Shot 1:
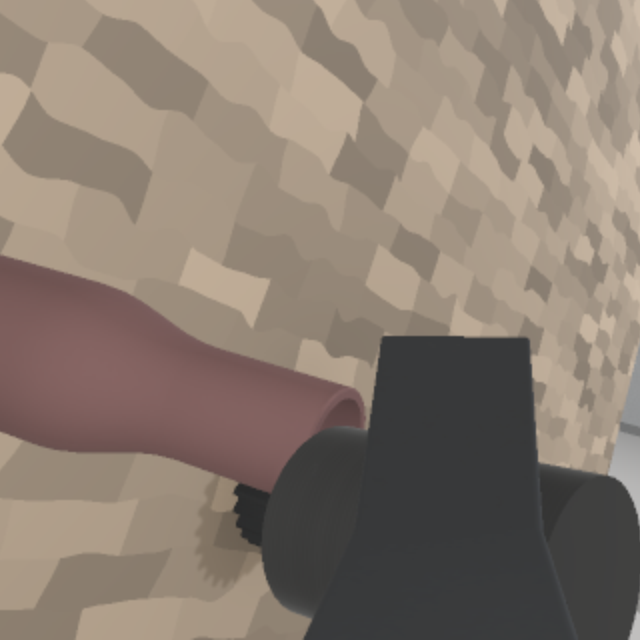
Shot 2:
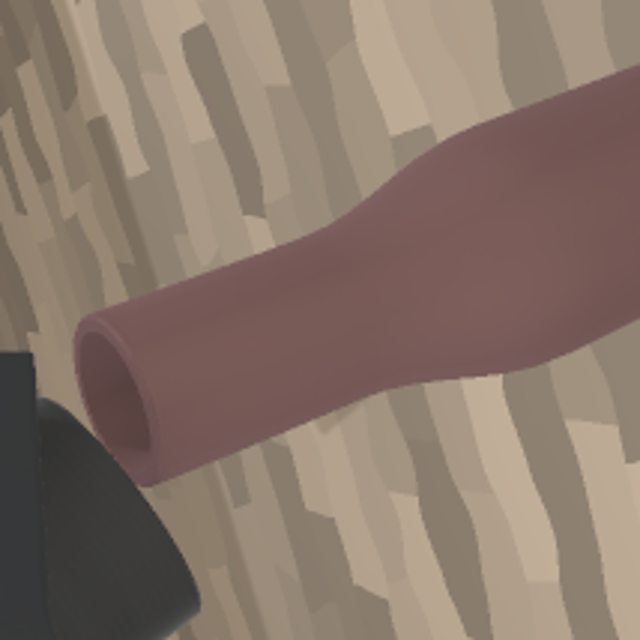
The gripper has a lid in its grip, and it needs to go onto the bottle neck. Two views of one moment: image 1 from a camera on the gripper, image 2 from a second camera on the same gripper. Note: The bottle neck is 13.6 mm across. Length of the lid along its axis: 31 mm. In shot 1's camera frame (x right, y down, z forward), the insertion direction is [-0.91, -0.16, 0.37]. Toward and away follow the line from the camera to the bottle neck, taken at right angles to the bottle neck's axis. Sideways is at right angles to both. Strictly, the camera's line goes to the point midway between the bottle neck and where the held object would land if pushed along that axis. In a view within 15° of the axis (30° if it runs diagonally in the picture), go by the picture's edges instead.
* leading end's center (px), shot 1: (327, 518)
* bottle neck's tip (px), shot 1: (336, 447)
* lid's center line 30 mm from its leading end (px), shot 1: (578, 584)
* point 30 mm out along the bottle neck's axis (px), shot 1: (590, 529)
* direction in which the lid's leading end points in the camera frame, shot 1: [-0.81, 0.02, 0.58]
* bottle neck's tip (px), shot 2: (113, 402)
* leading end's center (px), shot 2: (119, 505)
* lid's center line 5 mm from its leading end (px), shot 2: (60, 547)
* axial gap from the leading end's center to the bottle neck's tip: 4.3 mm
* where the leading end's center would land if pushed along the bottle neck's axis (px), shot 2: (173, 483)
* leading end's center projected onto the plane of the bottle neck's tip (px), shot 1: (292, 505)

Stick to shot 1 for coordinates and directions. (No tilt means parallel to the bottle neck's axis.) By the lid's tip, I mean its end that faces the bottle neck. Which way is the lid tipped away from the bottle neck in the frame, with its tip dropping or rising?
dropping

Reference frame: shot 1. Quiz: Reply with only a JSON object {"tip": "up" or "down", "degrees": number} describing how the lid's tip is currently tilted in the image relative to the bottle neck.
{"tip": "down", "degrees": 4}

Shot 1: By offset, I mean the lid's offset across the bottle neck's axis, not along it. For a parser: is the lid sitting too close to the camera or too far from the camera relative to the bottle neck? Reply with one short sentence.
It is too close to the camera.

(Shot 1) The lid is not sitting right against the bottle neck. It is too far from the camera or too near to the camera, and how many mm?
Too near to the camera, by 5.3 mm.

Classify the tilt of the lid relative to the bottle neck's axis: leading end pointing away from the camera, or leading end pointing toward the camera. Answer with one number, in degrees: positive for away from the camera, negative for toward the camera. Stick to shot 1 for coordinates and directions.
16

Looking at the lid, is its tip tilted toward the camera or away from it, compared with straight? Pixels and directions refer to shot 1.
away

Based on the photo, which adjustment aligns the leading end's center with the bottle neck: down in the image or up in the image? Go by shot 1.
up
